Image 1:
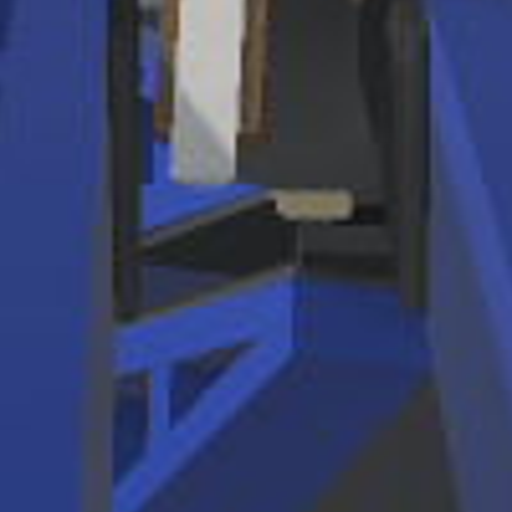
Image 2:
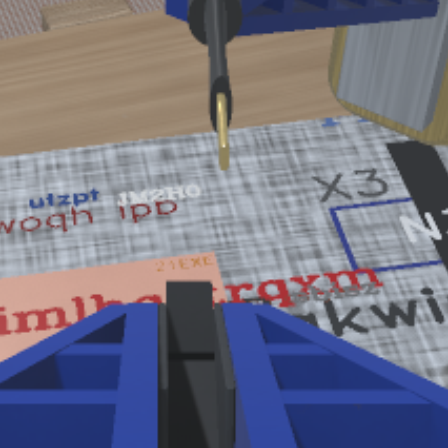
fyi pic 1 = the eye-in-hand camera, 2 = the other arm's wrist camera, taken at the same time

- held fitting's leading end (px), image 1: (314, 208)
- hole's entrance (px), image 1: (365, 215)
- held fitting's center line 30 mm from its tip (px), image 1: (278, 46)
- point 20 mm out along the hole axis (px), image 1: (385, 132)
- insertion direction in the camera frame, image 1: [0.01, 0.29, 0.96]
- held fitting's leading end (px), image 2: (224, 158)
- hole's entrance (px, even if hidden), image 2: (188, 307)
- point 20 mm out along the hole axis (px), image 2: (185, 186)
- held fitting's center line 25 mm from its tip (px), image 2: (215, 23)
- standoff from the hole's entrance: 20.4 mm
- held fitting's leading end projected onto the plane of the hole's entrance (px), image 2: (231, 280)
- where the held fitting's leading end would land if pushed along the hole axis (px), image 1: (301, 284)

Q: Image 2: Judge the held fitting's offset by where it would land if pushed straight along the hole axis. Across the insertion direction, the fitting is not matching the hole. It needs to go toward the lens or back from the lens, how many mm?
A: Back from the lens, 3.5 mm.

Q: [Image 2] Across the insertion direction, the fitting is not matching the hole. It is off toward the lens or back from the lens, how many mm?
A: Toward the lens, 3.5 mm.

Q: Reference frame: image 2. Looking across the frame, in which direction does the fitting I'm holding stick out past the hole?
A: To the right.

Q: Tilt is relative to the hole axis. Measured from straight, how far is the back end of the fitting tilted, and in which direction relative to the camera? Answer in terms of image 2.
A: 5°, toward the camera

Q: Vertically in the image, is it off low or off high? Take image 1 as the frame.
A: Low

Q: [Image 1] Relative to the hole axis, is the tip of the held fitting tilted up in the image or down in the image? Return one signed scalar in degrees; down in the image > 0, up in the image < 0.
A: 1
